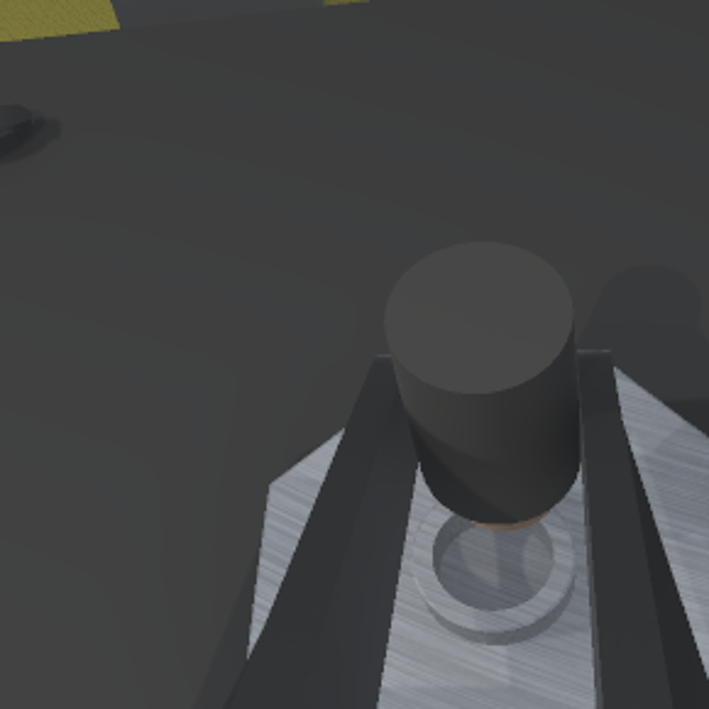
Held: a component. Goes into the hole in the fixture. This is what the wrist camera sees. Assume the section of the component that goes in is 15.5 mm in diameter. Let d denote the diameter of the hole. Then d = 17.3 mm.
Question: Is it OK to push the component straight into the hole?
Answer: No. Swing the component's top 4° toward the camera, pivoting on its tip. Shift the component 3.2 mm left and 7.9 mm toward the camera. Then guide it straight in.
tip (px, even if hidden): (505, 483)
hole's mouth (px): (492, 555)
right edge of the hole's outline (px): (553, 546)
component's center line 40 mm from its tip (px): (480, 328)
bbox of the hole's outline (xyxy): [432, 501, 554, 610]
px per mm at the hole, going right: 7.1
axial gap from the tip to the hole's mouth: 8.3 mm
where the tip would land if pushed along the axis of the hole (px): (507, 503)
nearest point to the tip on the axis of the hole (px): (489, 537)
